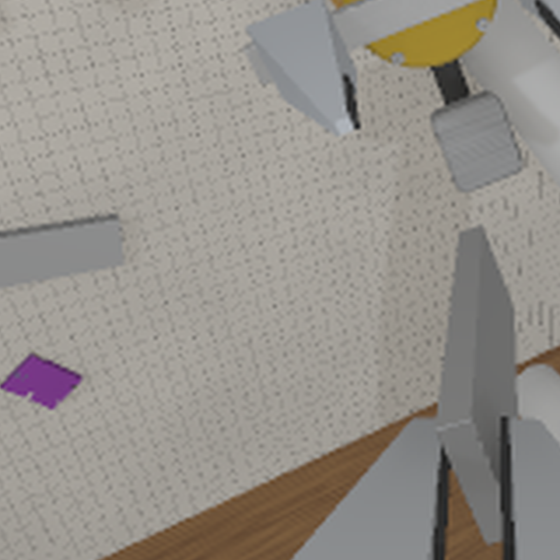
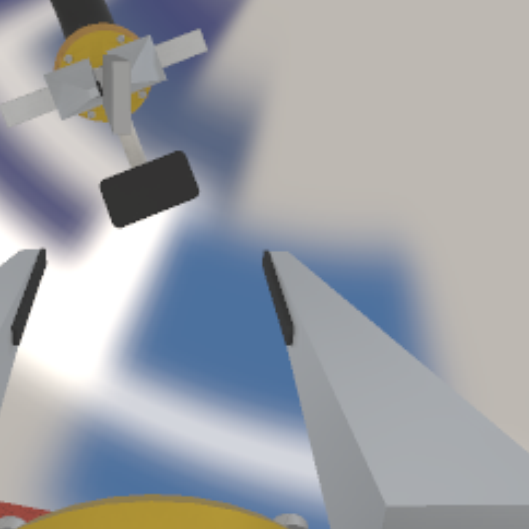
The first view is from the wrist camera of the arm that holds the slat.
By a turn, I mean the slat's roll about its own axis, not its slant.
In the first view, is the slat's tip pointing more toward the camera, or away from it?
away
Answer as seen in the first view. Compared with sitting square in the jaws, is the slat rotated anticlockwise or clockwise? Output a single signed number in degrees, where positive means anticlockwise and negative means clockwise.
21
